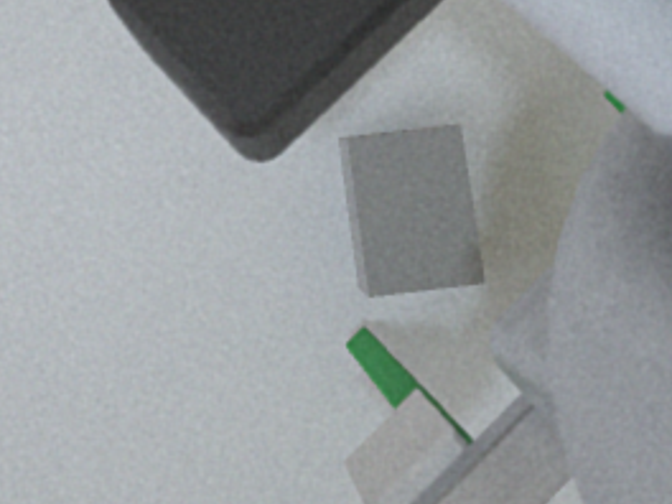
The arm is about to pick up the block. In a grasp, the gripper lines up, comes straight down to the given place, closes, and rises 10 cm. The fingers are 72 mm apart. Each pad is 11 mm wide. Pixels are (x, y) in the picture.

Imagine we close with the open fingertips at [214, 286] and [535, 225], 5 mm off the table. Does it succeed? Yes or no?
Yes
